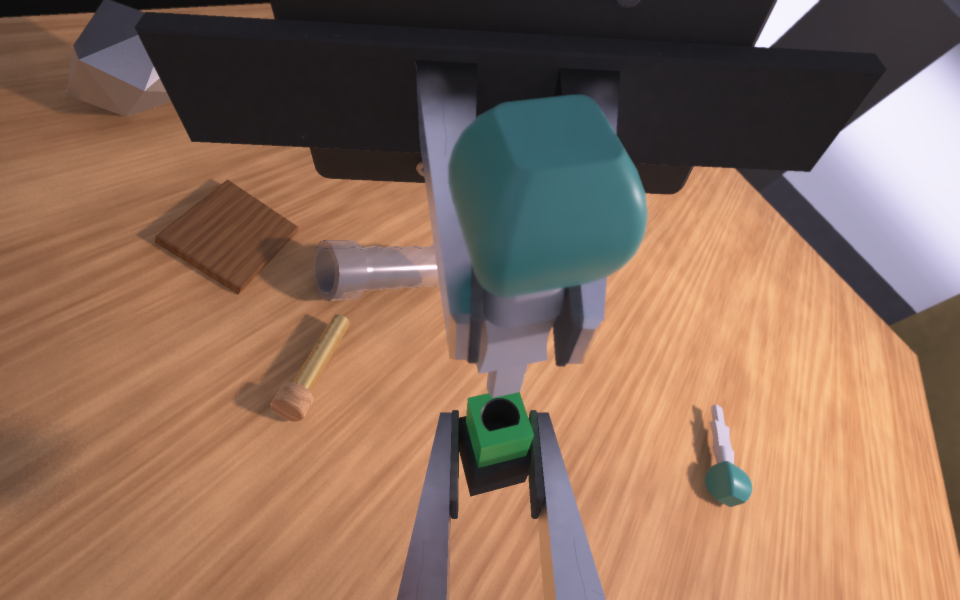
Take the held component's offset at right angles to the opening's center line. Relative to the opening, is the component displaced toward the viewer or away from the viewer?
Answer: Away from the viewer
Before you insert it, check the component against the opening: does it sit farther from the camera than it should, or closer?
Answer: Farther
